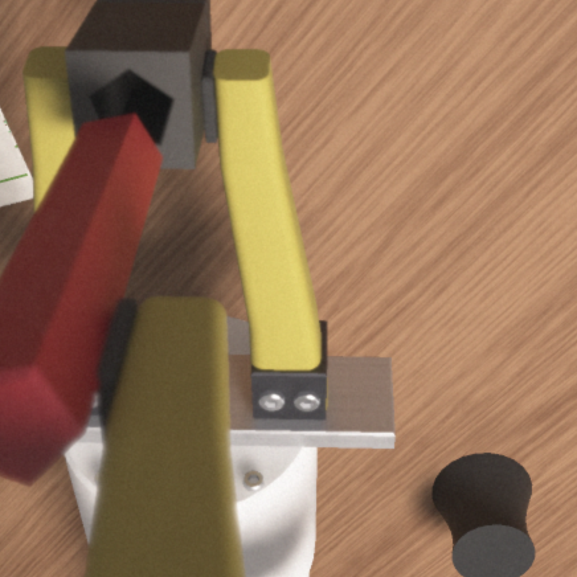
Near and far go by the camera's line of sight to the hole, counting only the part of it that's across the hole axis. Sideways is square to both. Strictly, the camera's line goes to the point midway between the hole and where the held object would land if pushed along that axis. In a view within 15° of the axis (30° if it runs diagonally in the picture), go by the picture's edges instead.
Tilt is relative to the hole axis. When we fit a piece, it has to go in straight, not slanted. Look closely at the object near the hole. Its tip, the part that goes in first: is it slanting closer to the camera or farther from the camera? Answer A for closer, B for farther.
B
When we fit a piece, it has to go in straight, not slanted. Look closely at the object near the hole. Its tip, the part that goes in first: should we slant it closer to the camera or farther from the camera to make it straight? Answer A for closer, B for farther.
A
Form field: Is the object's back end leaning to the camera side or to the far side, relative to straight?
The back end leans 6° to the camera side.
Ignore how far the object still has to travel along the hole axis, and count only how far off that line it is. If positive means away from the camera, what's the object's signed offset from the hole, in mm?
+1.9 mm
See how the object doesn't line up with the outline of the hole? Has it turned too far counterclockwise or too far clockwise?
clockwise
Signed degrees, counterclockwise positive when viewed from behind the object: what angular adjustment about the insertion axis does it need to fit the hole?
+25
